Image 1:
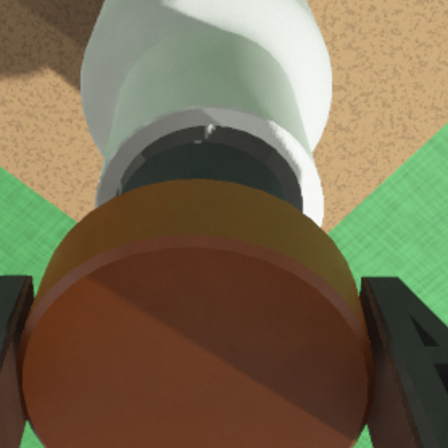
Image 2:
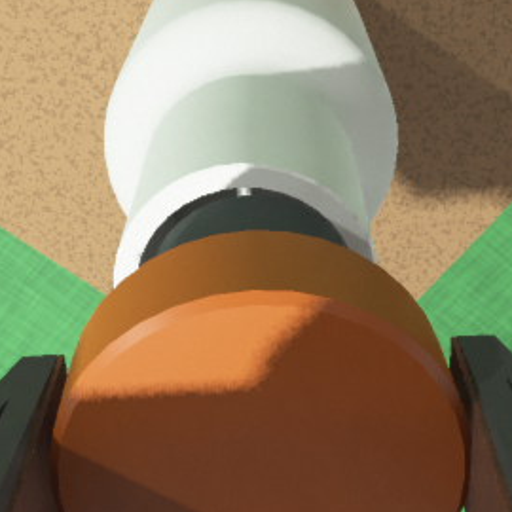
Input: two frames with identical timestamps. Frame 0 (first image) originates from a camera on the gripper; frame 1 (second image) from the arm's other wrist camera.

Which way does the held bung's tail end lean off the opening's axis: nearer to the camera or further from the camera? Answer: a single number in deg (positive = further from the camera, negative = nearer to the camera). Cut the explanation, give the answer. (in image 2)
-1
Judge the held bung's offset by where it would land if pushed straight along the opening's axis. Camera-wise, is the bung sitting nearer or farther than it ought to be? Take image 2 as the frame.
nearer
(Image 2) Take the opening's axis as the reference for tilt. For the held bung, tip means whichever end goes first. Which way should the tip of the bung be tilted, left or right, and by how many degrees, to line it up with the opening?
Right, 2 degrees
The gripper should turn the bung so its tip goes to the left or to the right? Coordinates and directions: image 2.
So the tip goes to the right.
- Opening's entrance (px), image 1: x=208, y=214
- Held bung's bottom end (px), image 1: x=204, y=223
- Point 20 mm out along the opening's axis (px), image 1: x=210, y=279
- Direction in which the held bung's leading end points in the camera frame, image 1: [0.04, -0.52, 0.85]
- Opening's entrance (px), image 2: x=246, y=291
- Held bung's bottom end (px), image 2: x=251, y=291
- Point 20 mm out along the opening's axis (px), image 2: x=244, y=366
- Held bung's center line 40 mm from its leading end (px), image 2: x=261, y=467
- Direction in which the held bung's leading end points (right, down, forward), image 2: [-0.02, -0.49, 0.87]
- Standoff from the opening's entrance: 1.6 mm
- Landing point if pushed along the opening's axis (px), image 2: x=251, y=286
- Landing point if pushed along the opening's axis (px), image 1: x=204, y=219
